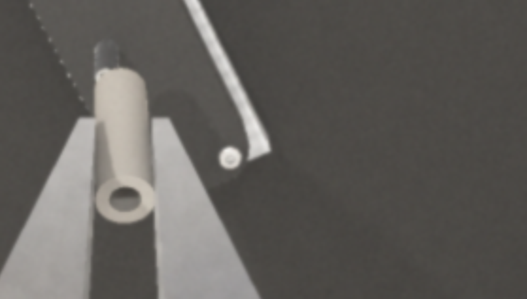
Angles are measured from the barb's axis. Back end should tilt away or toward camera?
toward
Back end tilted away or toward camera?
away
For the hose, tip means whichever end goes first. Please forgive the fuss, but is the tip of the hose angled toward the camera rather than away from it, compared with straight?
Yes
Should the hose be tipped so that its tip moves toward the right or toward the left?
Its tip should move toward the right.
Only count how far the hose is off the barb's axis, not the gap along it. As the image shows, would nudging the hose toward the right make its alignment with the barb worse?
Yes
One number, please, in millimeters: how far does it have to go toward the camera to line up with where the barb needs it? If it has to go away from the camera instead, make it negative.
-1.4 mm
